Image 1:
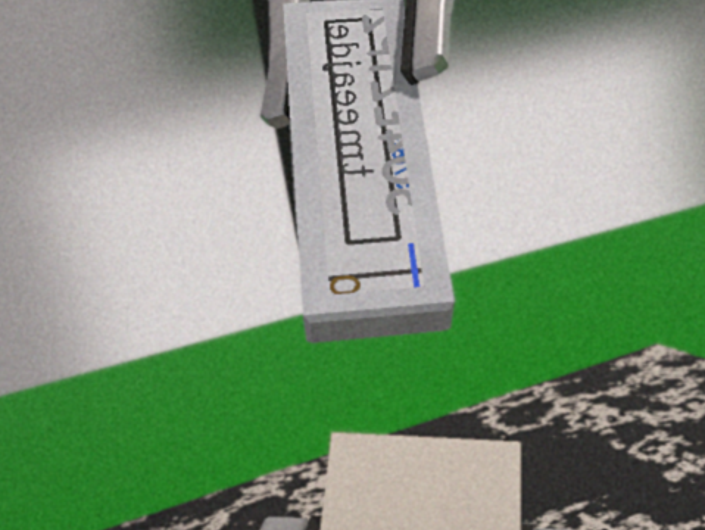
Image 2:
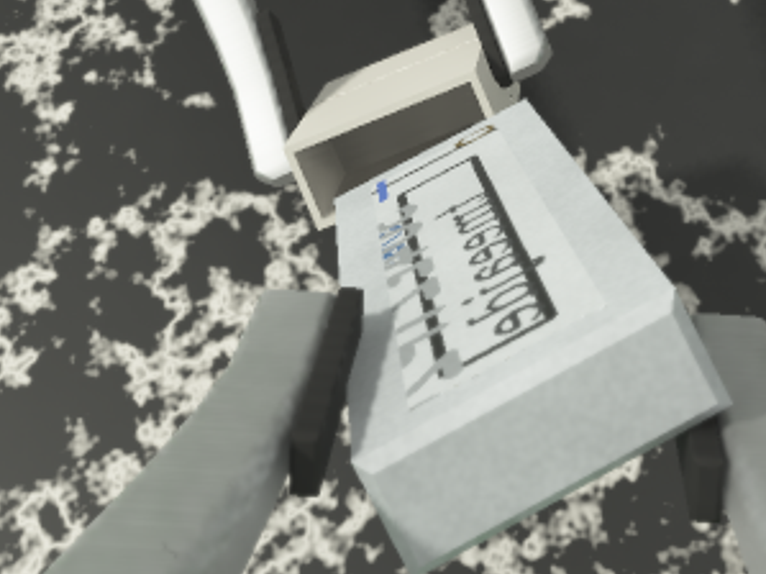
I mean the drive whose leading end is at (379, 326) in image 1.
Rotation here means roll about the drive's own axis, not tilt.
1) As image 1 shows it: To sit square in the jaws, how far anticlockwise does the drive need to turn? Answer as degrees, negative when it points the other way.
29.2

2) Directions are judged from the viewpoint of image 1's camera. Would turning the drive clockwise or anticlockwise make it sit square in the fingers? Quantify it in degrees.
29.2 degrees anticlockwise

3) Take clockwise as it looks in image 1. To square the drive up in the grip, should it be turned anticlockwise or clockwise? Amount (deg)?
29.2 degrees anticlockwise
